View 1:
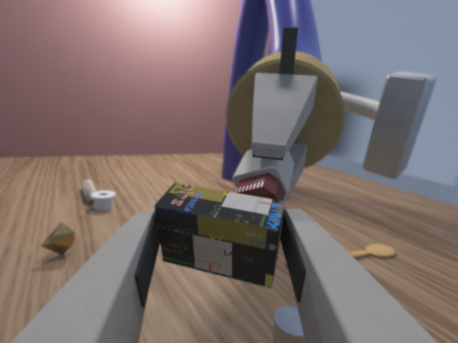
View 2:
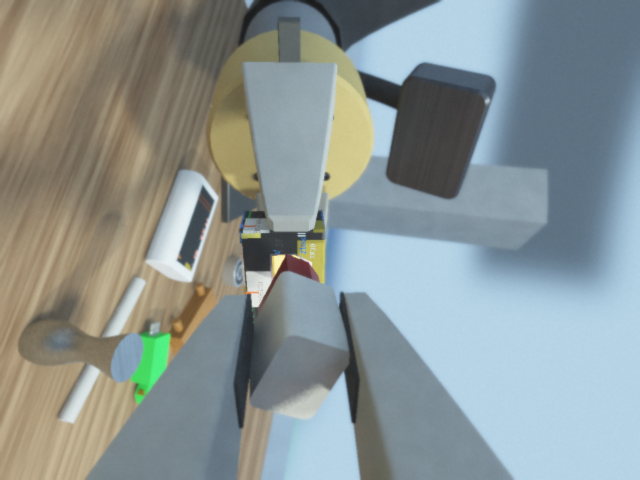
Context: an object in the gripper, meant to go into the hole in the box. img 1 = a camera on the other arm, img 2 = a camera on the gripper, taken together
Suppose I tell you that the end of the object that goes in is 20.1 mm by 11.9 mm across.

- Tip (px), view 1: (253, 201)
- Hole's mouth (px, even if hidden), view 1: (232, 215)
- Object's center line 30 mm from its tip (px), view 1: (267, 165)
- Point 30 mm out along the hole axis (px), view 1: (250, 177)
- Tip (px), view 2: (289, 287)
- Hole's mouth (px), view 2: (291, 282)
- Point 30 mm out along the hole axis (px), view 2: (291, 344)
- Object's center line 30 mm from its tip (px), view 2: (297, 358)
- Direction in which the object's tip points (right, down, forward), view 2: [-0.13, -0.45, 0.89]
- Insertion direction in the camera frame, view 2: [-0.06, -0.45, 0.89]
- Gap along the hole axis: 11 mm
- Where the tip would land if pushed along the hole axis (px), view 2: (290, 267)
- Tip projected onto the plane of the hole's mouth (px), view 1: (247, 218)

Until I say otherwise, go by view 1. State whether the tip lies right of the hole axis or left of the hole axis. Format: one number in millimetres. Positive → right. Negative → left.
6

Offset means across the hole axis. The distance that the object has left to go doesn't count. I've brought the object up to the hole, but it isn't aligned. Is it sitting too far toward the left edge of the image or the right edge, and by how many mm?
The right edge, 6 mm

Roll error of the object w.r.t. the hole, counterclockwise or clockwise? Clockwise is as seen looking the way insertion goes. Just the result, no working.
Clockwise

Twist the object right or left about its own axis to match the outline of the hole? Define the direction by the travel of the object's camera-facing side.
Right

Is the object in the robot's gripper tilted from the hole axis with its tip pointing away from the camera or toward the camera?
Away
